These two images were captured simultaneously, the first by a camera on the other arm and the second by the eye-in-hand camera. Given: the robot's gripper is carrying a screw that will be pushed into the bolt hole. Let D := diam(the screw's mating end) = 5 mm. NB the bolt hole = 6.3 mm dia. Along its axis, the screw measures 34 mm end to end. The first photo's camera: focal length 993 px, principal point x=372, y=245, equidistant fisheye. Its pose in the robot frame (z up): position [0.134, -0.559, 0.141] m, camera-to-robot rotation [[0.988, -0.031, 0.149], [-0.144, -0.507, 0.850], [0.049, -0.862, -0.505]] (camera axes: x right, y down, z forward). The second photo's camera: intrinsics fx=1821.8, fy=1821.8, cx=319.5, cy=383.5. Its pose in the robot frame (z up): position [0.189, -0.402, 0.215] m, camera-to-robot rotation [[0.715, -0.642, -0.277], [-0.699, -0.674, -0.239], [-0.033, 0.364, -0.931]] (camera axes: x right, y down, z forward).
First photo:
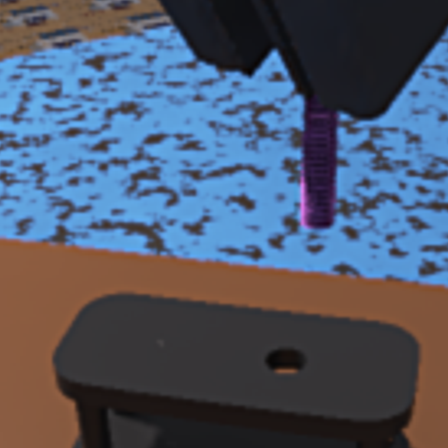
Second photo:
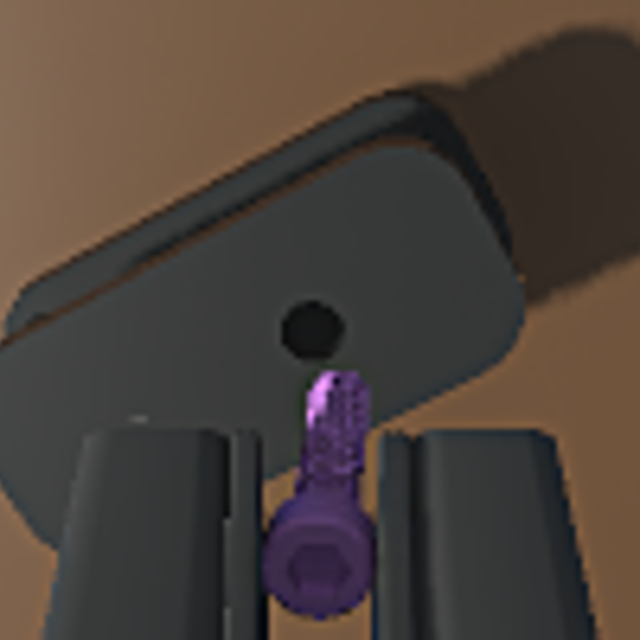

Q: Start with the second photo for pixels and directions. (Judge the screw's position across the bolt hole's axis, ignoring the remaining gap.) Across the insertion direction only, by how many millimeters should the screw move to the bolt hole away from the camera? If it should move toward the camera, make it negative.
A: +3.1 mm

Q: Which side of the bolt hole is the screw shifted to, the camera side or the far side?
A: The camera side, 3.1 mm.

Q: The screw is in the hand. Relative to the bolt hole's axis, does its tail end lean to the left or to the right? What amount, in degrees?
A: 1 degree left

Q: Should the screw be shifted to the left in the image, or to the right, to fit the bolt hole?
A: It should be shifted to the left.

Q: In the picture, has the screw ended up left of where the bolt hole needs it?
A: No

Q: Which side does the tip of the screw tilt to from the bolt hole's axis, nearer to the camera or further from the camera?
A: Further

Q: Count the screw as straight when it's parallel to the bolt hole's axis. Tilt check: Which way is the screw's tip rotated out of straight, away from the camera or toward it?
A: The tip is rotated 2° away from the camera.

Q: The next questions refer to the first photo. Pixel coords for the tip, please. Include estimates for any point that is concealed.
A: x=317, y=222

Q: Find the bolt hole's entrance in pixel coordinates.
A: x=286, y=360

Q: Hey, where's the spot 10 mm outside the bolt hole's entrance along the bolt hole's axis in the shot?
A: x=286, y=305

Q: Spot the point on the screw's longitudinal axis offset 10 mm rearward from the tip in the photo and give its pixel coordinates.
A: x=319, y=156

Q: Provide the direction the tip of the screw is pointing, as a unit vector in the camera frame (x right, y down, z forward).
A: [-0.05, 0.88, 0.47]

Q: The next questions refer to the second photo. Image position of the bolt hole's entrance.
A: x=312, y=332

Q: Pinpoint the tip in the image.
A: x=340, y=396

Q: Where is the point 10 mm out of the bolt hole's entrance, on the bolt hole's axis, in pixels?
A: x=308, y=369

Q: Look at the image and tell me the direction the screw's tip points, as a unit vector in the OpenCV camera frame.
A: [0.06, -0.33, 0.94]

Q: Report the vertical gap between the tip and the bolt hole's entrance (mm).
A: 23.6

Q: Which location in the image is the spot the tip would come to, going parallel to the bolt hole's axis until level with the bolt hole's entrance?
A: x=346, y=304

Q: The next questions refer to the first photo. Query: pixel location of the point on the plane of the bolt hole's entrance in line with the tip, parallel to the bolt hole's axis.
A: x=314, y=360
